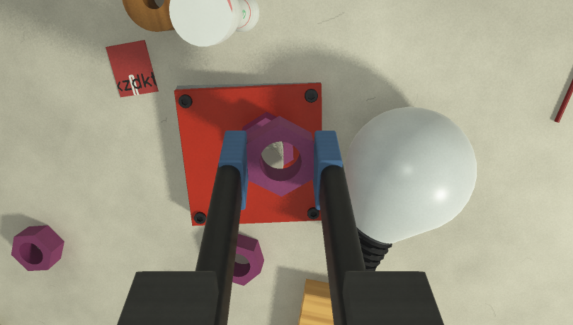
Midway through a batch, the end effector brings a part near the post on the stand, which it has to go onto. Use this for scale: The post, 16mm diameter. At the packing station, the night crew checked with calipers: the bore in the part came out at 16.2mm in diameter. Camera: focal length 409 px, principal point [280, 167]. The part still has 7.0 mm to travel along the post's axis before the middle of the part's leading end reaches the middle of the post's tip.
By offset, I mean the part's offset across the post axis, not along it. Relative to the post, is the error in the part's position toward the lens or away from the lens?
Toward the lens
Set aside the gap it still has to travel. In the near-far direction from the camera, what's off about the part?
It's too near the camera.
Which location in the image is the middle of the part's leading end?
[280, 150]
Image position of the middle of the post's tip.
[265, 165]
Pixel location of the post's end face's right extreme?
[282, 165]
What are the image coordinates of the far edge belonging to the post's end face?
[265, 180]
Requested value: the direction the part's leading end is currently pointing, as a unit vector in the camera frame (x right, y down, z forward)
[-0.01, -0.36, 0.93]
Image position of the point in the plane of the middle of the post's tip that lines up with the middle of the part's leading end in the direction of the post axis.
[280, 145]
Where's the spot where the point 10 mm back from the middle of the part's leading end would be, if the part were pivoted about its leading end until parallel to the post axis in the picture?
[280, 158]
